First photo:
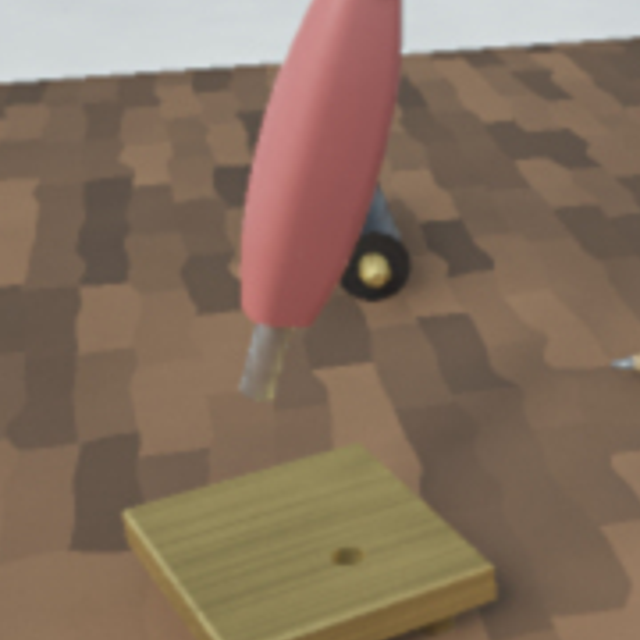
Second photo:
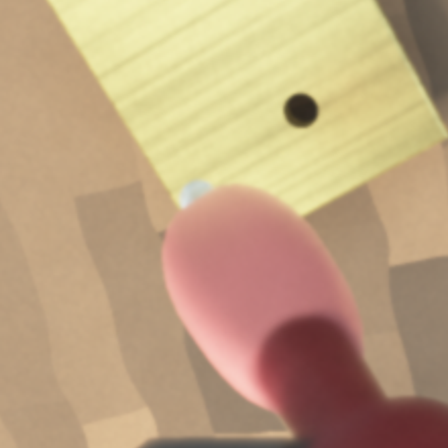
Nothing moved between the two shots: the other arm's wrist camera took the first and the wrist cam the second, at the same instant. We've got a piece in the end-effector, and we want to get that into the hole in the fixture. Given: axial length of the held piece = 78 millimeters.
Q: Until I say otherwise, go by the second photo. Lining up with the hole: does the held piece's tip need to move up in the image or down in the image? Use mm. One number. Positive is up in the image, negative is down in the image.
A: 4.8

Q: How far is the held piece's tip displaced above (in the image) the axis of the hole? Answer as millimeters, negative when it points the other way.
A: -4.8

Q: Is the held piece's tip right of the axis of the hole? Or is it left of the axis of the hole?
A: left

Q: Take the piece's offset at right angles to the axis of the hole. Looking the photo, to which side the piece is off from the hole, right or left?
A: Left

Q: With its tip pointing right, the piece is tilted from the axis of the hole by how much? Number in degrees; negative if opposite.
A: -20

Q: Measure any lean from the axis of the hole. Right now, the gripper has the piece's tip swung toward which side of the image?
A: Left
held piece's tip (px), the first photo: (256, 393)
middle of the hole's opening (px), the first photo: (347, 556)
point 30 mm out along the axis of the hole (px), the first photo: (324, 319)
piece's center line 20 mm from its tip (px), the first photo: (302, 221)
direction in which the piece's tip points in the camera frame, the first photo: [-0.33, 0.83, 0.45]
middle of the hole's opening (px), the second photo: (300, 110)
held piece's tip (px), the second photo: (198, 198)
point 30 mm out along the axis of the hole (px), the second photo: (262, 161)
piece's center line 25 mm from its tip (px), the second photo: (247, 272)
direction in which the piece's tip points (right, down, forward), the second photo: [-0.31, -0.31, 0.90]
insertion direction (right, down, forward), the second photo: [0.02, -0.31, 0.95]
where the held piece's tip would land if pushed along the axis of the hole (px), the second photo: (240, 152)
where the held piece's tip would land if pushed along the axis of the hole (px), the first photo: (280, 582)
